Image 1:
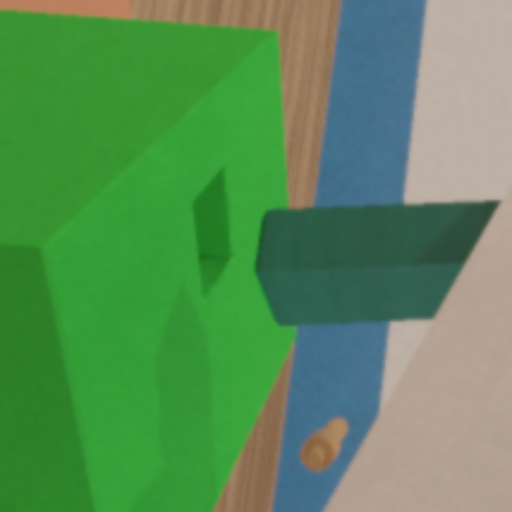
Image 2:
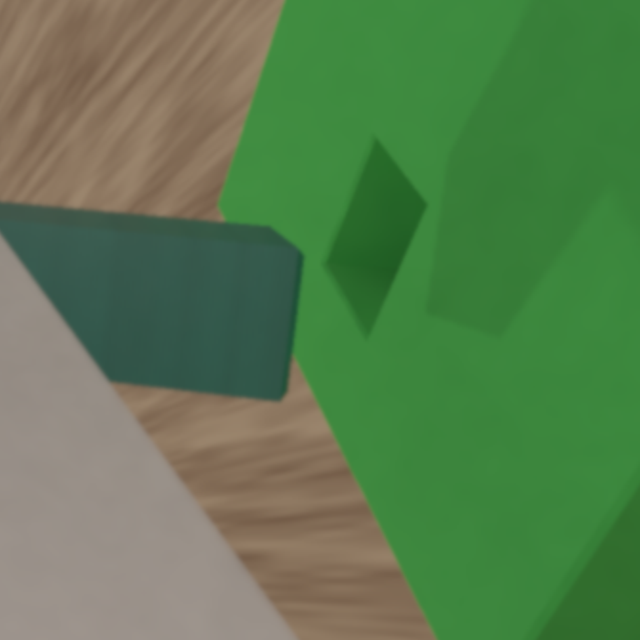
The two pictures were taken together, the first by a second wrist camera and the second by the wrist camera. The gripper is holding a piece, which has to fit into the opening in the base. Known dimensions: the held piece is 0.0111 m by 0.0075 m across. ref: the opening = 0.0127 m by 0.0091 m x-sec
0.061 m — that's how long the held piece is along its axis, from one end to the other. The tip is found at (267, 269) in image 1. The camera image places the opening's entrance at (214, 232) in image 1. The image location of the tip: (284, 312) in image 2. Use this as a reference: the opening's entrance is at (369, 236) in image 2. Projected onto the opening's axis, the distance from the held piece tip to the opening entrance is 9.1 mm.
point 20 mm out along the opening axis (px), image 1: (386, 248)
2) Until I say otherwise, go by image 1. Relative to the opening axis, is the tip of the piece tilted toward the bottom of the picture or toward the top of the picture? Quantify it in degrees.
8° down
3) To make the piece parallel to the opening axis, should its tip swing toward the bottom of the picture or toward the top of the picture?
up
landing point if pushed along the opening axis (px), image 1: (183, 261)
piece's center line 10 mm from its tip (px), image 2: (140, 297)
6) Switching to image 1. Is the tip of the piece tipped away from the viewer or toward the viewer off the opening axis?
toward
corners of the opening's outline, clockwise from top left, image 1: (225, 166), (233, 257), (204, 300), (193, 203)
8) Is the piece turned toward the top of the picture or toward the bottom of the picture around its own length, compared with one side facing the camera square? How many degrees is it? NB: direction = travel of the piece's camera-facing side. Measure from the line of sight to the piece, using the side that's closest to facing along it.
32° up
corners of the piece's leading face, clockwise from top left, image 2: (280, 236), (304, 255), (288, 392), (265, 363)
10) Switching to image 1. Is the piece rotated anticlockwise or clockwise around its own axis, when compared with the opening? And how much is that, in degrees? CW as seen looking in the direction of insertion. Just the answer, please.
25° anticlockwise
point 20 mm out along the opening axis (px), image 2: (111, 218)
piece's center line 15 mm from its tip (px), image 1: (411, 263)
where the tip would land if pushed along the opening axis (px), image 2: (410, 321)
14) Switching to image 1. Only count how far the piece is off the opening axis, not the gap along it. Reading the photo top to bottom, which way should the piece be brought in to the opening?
Toward the top
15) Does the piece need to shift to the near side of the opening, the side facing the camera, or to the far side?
far
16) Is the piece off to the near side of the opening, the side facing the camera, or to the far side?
near
